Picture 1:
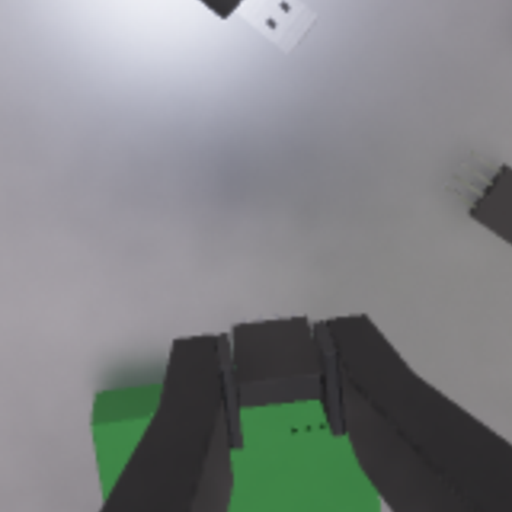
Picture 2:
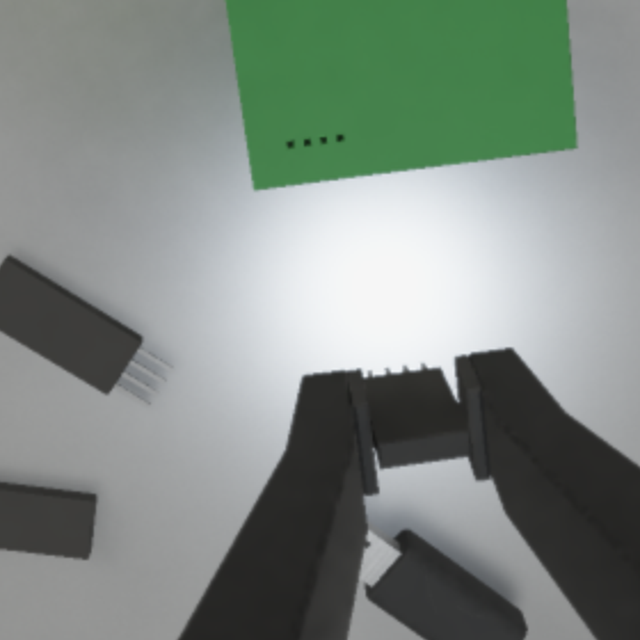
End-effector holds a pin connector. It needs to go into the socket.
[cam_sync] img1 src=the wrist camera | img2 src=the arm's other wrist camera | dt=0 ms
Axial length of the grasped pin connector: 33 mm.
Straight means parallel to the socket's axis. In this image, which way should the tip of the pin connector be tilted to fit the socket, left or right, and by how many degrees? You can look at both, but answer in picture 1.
Left, 2 degrees

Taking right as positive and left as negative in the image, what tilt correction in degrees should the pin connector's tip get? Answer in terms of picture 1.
-2°

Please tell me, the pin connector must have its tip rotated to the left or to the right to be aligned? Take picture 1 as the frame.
To the left.

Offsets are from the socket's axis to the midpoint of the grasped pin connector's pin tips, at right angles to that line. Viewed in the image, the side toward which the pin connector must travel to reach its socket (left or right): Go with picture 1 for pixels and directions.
Right

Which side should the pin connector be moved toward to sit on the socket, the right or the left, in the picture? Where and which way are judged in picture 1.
right

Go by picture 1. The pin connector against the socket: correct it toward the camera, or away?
away

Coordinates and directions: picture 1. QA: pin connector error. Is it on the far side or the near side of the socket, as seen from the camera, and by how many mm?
Near side, 30 mm

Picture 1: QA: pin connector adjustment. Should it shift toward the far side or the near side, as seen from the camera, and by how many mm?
Far side, 30 mm
